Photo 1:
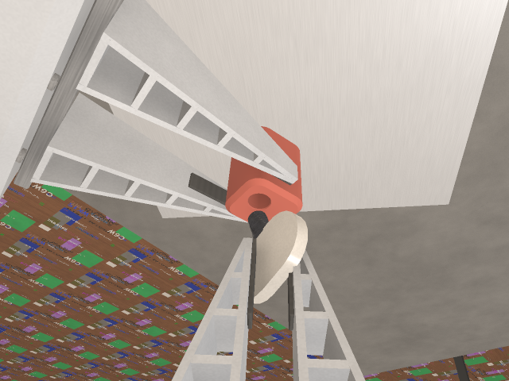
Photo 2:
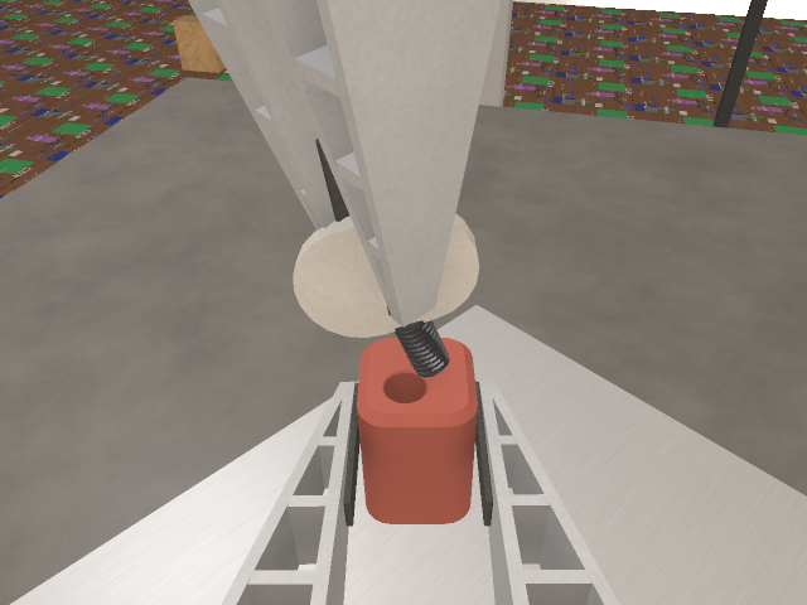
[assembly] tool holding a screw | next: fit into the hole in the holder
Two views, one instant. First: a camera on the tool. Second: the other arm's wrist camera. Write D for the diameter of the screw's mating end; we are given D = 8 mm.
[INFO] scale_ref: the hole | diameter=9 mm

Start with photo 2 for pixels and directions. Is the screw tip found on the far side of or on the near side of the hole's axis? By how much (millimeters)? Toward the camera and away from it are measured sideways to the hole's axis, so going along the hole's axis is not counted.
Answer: far side, 3.6 mm

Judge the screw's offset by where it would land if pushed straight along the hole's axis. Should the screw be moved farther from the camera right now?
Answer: No

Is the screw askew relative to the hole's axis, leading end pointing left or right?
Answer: right

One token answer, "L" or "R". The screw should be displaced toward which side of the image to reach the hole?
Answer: L

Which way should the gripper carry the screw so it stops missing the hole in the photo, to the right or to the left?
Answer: It should carry it to the left.

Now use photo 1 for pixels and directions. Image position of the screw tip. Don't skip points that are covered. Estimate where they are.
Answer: (257, 218)

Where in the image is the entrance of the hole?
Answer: (259, 201)

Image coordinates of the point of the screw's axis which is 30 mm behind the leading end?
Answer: (273, 265)

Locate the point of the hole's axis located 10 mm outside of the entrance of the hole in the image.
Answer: (258, 221)

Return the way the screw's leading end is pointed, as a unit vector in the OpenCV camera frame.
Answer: [-0.18, -0.47, 0.86]

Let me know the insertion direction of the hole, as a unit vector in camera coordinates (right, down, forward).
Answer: [0.04, -0.71, 0.70]

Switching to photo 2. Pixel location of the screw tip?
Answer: (432, 364)

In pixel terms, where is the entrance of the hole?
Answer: (405, 386)

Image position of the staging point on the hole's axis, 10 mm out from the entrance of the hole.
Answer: (404, 350)

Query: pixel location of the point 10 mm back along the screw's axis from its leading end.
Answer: (415, 330)

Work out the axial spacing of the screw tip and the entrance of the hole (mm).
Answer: 2.9 mm

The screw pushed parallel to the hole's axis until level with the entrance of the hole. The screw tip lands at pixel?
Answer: (432, 374)

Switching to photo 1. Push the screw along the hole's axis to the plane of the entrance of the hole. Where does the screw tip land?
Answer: (257, 213)

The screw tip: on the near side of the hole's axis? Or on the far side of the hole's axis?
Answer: far side

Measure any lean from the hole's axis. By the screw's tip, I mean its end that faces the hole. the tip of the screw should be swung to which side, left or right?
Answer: right

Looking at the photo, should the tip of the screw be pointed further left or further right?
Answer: It should be pointed further right.
